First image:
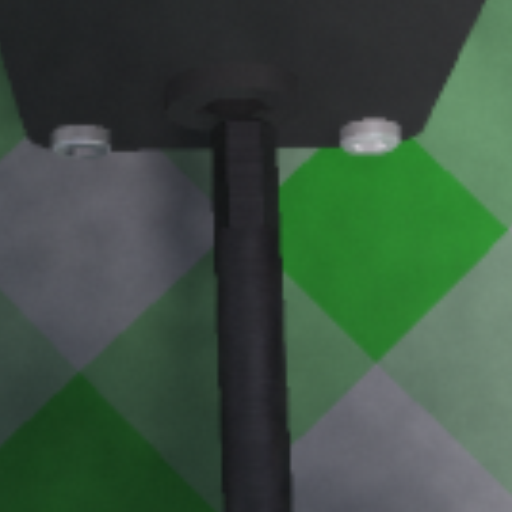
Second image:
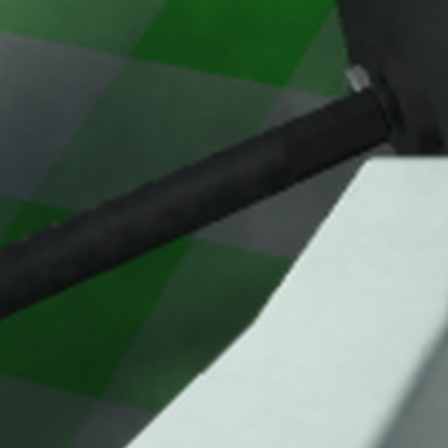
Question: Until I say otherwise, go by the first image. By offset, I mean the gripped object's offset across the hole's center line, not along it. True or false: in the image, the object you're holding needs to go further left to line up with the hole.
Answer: True
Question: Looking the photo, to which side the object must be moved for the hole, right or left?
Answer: Left
